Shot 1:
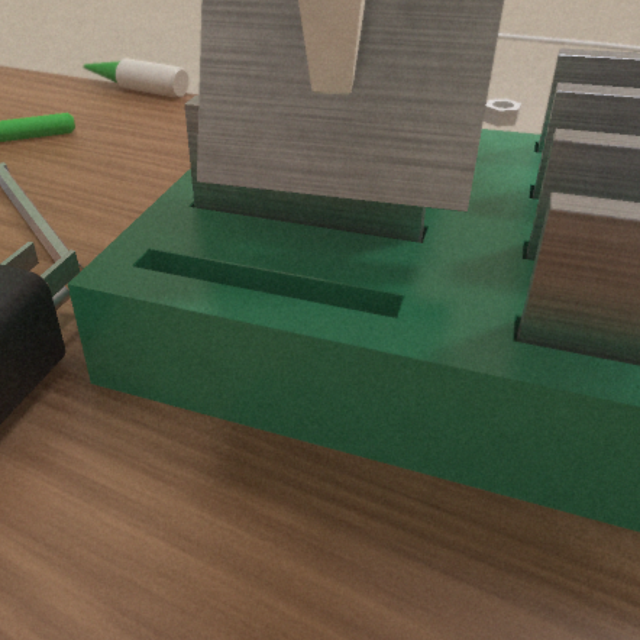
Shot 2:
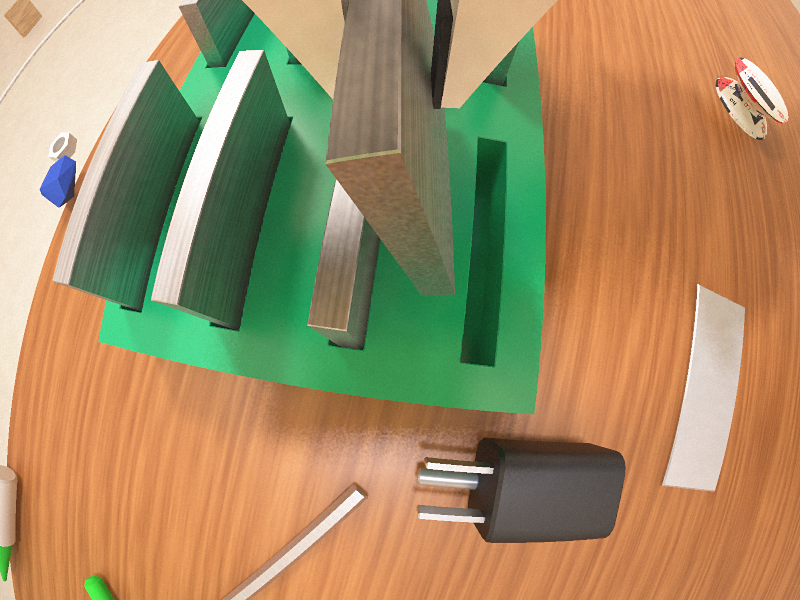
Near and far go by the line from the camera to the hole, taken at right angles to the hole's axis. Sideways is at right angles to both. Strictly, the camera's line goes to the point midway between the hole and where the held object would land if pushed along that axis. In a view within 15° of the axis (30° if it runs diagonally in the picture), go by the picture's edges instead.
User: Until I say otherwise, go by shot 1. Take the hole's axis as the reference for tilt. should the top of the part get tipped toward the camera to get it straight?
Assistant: yes

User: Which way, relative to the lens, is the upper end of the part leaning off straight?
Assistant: Away from the lens

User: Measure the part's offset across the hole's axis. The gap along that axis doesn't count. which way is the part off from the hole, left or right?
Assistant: right

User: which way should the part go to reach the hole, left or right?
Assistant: left

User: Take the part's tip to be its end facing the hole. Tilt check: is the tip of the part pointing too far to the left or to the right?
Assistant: left

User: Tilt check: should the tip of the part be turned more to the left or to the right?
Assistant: right

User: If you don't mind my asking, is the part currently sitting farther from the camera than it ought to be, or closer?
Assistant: farther

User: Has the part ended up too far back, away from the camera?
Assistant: Yes
